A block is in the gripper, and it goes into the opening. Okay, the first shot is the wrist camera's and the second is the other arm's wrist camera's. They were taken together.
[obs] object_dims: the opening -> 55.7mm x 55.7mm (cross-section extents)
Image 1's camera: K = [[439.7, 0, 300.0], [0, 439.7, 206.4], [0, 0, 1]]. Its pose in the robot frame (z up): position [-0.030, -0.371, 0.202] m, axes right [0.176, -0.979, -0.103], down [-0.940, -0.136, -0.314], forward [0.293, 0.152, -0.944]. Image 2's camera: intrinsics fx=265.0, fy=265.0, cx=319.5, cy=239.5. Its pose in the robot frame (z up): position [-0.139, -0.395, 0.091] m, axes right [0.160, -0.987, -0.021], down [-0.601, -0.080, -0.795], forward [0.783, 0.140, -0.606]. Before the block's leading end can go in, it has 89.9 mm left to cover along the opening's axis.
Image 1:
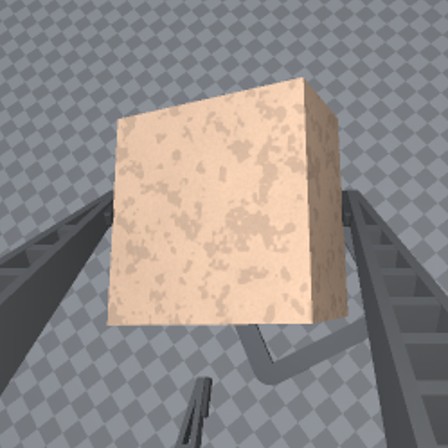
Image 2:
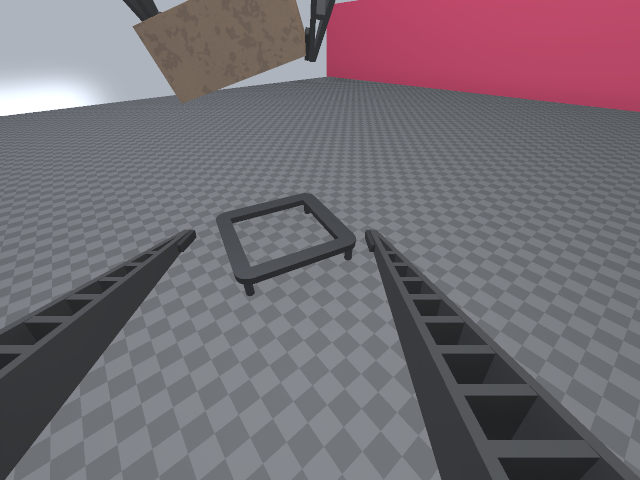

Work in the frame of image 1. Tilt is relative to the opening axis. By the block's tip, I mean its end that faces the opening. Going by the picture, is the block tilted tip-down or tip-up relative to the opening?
tip-up

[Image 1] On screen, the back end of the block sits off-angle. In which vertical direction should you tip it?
Up

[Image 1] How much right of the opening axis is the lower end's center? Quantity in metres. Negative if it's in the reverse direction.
-0.005

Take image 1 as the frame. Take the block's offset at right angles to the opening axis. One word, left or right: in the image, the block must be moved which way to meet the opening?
right

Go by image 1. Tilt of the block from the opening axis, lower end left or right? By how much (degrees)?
16.2° right

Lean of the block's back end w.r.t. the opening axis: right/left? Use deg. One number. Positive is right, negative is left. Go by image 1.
-16.2

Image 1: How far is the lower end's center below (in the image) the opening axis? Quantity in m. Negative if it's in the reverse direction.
-0.004

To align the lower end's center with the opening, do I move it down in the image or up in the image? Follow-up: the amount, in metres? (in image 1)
0.004 m down

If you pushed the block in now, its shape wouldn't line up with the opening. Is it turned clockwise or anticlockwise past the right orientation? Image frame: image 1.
It's turned clockwise past it.
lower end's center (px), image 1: [253, 222]
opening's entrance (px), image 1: [300, 281]
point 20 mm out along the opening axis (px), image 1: [296, 274]
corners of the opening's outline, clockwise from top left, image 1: [226, 256], [326, 207], [380, 308], [272, 363]
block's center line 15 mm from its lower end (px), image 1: [226, 213]
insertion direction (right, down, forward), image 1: [0.10, 0.31, 0.94]
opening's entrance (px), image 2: [281, 227]
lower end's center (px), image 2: [250, 65]
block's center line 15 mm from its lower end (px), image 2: [234, 26]
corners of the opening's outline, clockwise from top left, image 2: [230, 218], [303, 200], [338, 238], [250, 266]
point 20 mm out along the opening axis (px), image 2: [277, 201]
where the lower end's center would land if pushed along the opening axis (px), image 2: [274, 225]
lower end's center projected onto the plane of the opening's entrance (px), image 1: [291, 274]

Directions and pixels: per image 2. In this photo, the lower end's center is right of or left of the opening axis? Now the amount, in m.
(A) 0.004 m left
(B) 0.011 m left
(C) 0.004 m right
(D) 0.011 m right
A
